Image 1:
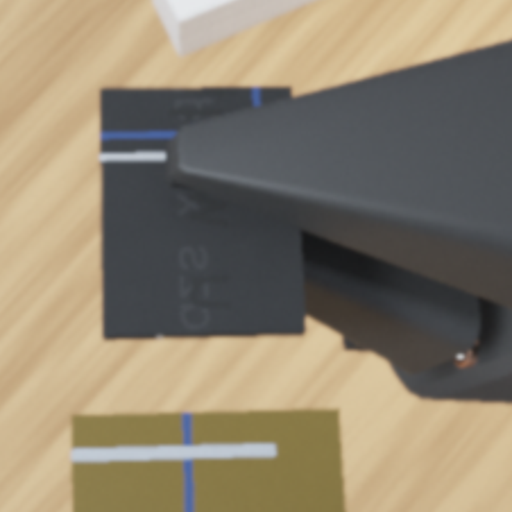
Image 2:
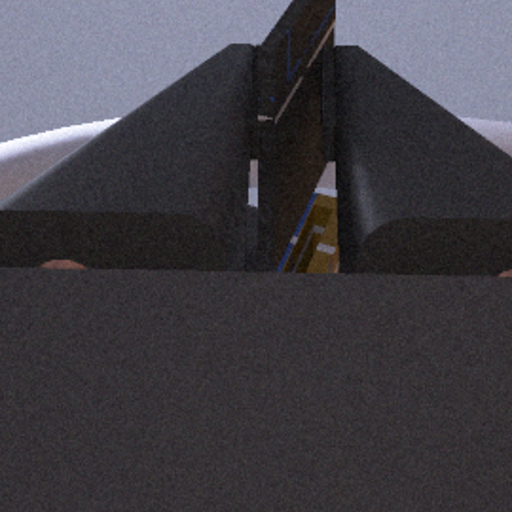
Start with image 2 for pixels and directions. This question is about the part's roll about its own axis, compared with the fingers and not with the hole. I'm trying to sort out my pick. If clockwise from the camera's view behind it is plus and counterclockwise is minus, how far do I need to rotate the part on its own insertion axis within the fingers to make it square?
-19°

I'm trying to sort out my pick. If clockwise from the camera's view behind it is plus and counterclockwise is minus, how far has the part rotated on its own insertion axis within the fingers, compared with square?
19°

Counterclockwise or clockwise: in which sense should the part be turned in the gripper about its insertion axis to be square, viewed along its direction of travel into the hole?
Counterclockwise
